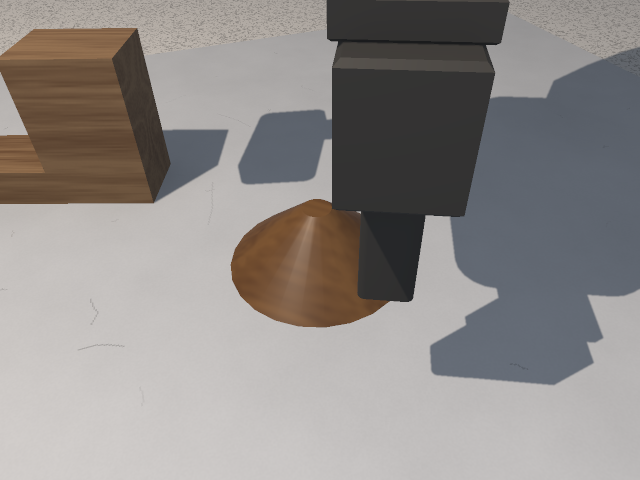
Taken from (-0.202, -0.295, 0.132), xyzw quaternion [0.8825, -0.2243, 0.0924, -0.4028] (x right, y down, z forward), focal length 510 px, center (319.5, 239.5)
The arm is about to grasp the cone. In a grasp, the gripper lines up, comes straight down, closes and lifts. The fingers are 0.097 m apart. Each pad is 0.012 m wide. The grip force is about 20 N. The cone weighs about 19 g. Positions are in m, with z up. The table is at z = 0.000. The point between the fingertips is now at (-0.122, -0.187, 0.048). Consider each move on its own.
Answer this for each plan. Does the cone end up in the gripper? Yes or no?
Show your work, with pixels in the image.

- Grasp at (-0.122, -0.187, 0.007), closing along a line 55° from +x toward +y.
Open fingertips: (375, 373) and (383, 180)
Their height above the table: 0.007 m
Way in: clear.
The fingers overlap it by 0.007 m from their tips.
They meet a corner or a slope.
That's too steep for friction to hold.
Answer: No

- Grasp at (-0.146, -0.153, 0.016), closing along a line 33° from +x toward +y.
Open fingertips: (195, 290) and (338, 146)
Their height above the table: 0.016 m
Way in: clear.
The fingers overlap it by 0.002 m from their tips.
They only catch its edge, so the first finger pushes it aside.
Answer: No
